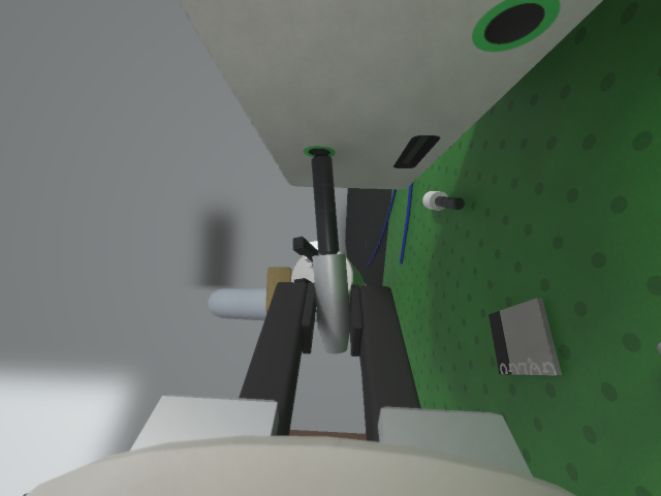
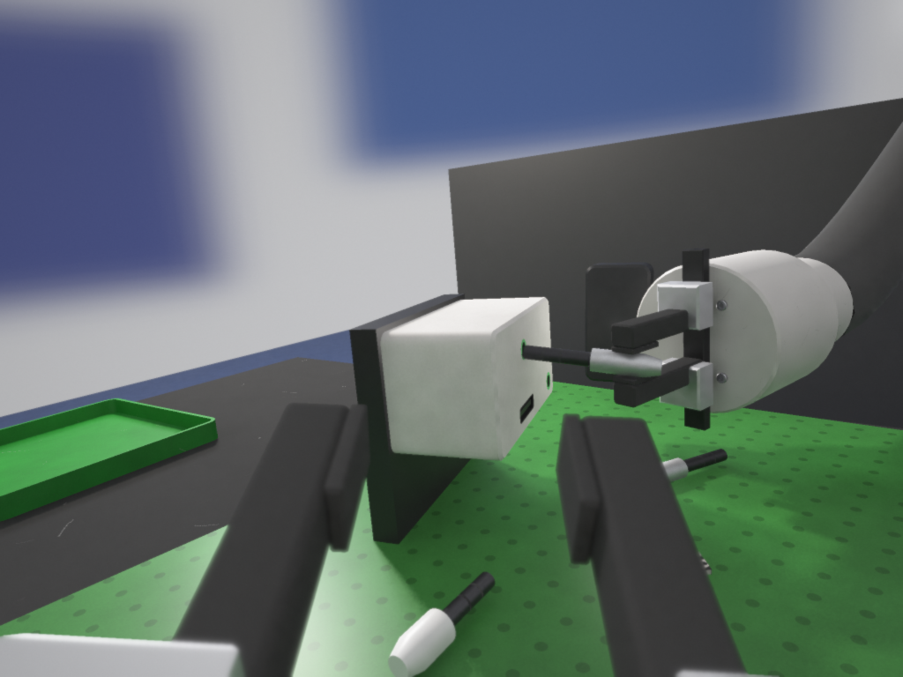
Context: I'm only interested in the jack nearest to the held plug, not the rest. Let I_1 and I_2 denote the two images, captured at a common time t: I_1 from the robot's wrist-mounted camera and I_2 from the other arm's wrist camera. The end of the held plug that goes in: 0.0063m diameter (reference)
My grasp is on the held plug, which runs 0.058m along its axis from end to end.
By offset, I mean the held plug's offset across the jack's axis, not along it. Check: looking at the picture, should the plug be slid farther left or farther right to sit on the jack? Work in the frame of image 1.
Farther left
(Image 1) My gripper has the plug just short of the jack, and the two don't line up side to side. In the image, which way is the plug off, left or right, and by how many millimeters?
Right, 0.7 mm
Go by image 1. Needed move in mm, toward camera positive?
2.5 mm
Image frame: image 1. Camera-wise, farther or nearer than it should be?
Farther
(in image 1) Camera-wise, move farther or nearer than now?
Nearer
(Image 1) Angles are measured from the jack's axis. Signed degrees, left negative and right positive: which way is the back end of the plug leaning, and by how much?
+6.4°
